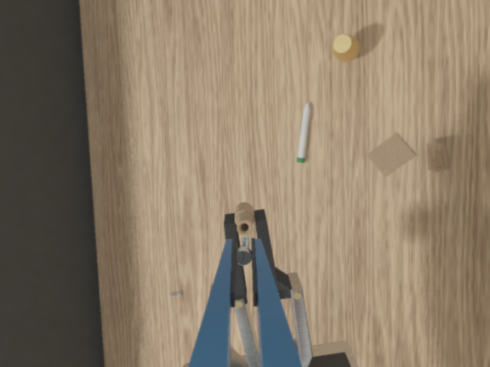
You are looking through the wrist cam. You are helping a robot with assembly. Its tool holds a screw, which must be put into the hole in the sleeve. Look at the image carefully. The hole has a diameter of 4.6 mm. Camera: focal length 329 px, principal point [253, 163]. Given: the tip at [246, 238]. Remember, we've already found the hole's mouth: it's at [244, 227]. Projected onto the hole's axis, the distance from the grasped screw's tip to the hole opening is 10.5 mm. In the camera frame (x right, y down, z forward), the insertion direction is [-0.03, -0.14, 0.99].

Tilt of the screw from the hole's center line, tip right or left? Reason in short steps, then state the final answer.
Tip at [246, 238]
20 mm back along its center line: [243, 254]
If it were straight, that would be at [246, 255]
The difference has a component of 2.7 px left
At about 2.21 px/mm, that's 2.7 / 2.21 = 1.2 mm
Its rear end leans asin(1.2 / 20) = 3° that way, so its tip points right
=> Right

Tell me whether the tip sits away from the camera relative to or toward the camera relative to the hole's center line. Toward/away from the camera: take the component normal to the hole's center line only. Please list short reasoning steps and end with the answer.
Tip at [246, 238], hole at [244, 227]
Gap along the axis ≈ 10.5 mm
Pushed straight in, it lands at [245, 231]
Its miss has a component of 3.8 px away from the camera
Scale that way ≈ 1.76 px/mm
Offset = 3.8 / 1.76 = 2.2 mm
=> Away

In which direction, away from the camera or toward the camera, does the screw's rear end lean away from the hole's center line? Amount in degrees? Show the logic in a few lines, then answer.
If it were straight, the screw would be seen about 21° from end-on
It's seen about 21° from end-on
Its rear end leans 21 - 21 = 0°
=> 0 degrees

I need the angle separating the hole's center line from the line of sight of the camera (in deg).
19 degrees

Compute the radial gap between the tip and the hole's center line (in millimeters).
2.2 mm
